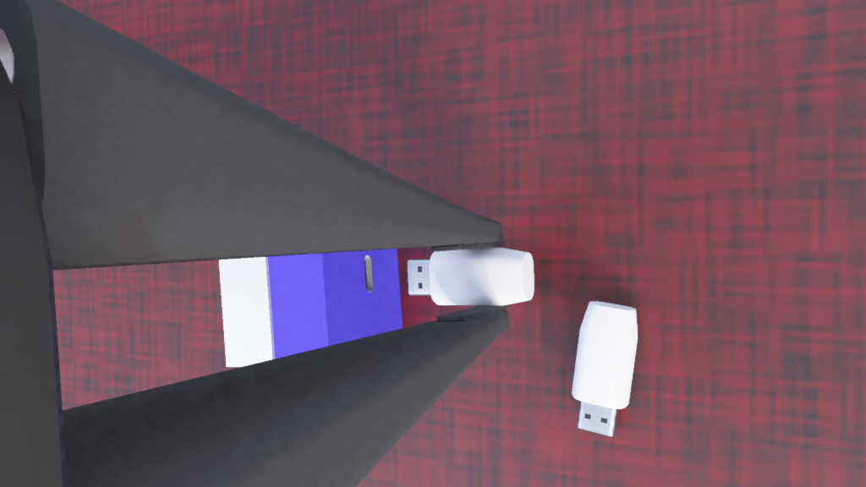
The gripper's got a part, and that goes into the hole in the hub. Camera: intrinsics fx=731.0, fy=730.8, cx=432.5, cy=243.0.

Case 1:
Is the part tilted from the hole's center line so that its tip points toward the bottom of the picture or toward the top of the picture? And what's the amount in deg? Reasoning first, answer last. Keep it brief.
Tip at (409, 277)
20 mm back along its center line: (492, 276)
If it were straight, that would be at (491, 272)
The difference has a component of 4.0 px toward the bottom of the picture
At about 4.71 px/mm, that's 4.0 / 4.71 = 0.8 mm
Its tail end leans asin(0.8 / 20) = 2° that way, so its tip points toward the top of the picture
Answer: 2 degrees up
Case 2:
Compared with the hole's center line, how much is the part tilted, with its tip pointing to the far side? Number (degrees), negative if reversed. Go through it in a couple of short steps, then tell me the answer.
Tip at (409, 277)
20 mm back along its center line: (492, 276)
If it were straight, that would be at (491, 272)
The difference has a component of 0.1 px to the far side
At about 1.83 px/mm, that's 0.1 / 1.83 = 0.1 mm
Its tail end leans asin(0.1 / 20) = 0° that way
Answer: 0
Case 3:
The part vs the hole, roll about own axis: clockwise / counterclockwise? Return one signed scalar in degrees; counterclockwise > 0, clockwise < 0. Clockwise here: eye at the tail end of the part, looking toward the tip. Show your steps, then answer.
Across its tip, its midline runs from (409, 259) to (410, 295)
Matched to the hole, that would run from (409, 259) to (410, 295)
So it's rolled about 0°
Answer: 0
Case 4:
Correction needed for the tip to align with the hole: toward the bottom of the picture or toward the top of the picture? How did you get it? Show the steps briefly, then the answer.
Tip at (409, 277), hole at (368, 274)
Gap along the axis ≈ 12.8 mm
Pushed straight in, it lands at (361, 280)
Its miss has a component of 5.5 px toward the bottom of the picture
Scale that way ≈ 4.26 px/mm
Offset = 5.5 / 4.26 = 1.3 mm
Answer: up
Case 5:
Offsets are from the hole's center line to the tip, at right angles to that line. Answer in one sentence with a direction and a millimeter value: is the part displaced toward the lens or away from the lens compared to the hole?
It is displaced 3.0 mm toward the lens.
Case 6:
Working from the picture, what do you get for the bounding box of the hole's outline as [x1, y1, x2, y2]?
[364, 255, 372, 292]
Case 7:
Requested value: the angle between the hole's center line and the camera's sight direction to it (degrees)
58
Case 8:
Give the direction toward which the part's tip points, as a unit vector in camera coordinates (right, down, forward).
[-0.89, 0.03, 0.46]
